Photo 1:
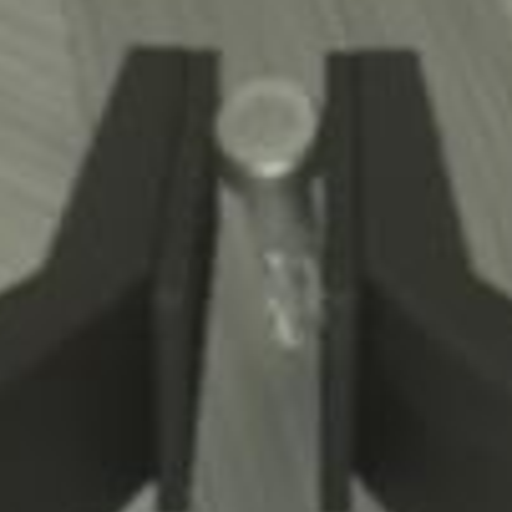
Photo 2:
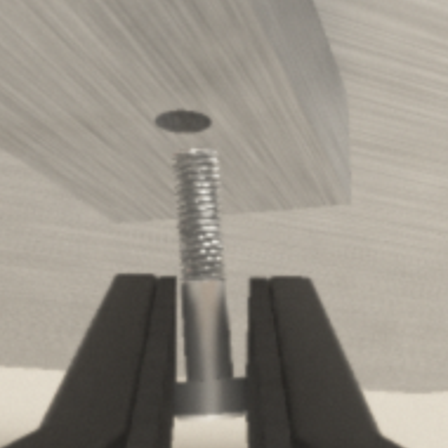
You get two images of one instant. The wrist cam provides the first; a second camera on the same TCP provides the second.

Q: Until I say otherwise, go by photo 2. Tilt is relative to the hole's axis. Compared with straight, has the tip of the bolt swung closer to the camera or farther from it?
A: closer
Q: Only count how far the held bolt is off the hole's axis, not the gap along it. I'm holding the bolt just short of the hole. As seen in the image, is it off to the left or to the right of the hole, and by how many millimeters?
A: To the right, 1.3 mm
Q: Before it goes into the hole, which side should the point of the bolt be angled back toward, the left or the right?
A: It should be angled back toward the right.
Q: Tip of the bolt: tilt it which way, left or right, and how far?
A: 5° to the right
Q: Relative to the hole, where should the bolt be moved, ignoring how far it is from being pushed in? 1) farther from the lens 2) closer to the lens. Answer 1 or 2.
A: 1
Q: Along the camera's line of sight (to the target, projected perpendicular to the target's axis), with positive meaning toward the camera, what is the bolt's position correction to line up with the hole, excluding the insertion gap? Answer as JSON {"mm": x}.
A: {"mm": -3.5}
